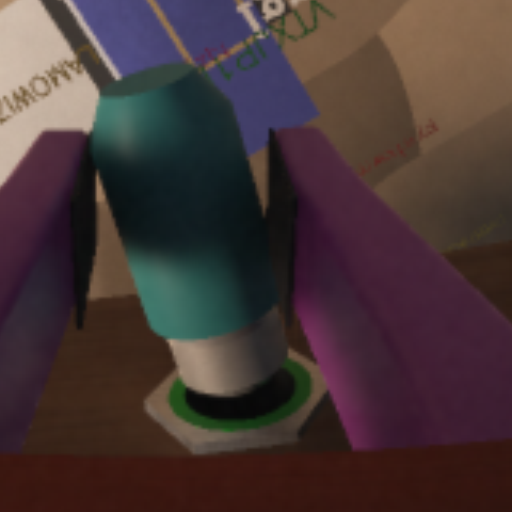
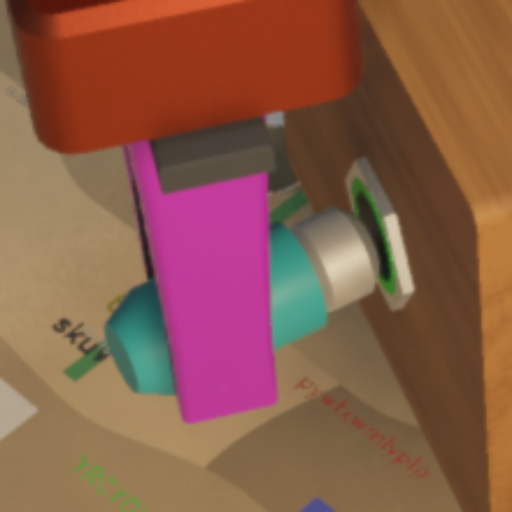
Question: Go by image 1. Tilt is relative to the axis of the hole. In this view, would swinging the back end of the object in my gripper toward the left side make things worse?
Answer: Yes

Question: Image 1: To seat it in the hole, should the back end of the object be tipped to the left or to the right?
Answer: right

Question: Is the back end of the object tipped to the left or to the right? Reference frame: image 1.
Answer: left

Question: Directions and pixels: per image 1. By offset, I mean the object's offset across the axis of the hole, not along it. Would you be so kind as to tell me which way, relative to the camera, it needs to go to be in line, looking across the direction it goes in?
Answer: Toward the camera

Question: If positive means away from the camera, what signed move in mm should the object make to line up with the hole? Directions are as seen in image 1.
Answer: -1 mm
